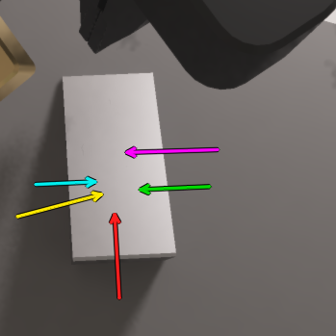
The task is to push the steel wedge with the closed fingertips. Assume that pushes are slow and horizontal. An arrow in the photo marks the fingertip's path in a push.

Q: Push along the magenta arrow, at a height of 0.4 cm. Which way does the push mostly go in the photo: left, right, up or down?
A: left

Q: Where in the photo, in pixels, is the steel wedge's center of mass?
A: (116, 191)

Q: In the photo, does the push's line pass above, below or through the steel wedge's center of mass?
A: Above it

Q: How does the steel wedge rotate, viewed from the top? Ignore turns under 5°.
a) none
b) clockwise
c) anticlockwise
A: c
